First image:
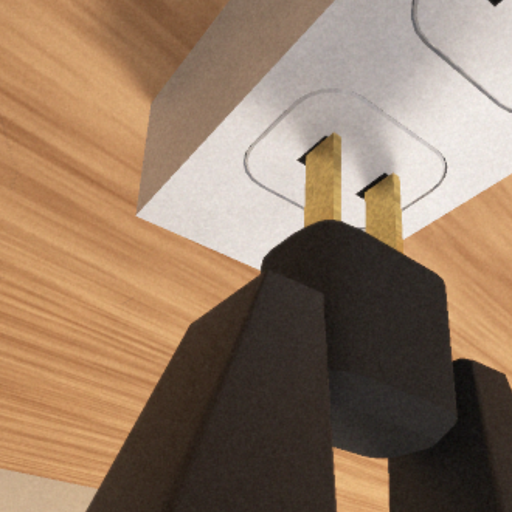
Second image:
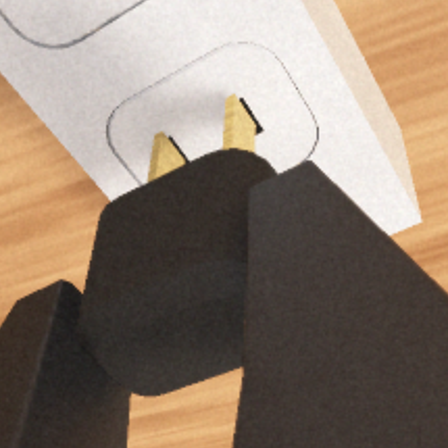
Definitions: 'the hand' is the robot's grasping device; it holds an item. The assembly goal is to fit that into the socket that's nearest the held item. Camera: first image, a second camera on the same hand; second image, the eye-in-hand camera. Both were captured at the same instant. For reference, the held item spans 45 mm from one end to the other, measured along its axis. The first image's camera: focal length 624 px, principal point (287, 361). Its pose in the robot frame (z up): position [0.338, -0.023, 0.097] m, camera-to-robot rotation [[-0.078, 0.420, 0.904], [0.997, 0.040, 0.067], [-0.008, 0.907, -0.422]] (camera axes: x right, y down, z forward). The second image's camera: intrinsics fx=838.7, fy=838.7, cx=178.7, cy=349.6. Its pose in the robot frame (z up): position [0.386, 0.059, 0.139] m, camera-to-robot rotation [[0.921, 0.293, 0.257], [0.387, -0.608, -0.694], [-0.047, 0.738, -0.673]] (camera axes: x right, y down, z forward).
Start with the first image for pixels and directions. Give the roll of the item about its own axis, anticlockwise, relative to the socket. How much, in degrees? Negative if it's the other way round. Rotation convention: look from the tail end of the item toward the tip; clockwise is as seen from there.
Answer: 0
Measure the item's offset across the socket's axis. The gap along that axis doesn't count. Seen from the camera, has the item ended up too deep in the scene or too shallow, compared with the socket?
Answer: Too shallow
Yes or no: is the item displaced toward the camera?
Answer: Yes
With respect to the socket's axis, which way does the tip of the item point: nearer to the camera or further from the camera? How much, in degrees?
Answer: 1° further
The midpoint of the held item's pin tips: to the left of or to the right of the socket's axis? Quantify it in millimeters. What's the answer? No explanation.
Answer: 1 mm right
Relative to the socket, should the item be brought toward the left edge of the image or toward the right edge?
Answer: It should be brought toward the left edge.
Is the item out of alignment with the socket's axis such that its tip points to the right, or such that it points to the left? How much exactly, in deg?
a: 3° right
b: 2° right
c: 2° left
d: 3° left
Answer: b
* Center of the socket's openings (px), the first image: (345, 169)
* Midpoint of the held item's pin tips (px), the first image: (353, 164)
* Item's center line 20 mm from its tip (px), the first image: (354, 270)
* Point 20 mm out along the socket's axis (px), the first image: (350, 275)
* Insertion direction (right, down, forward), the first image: [0.01, -0.91, 0.42]
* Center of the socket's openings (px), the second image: (211, 136)
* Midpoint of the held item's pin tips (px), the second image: (204, 128)
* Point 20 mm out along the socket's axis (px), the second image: (208, 218)
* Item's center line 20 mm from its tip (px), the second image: (196, 213)
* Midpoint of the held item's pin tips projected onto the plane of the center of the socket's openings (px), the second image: (204, 127)
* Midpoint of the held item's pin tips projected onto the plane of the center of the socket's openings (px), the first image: (353, 162)
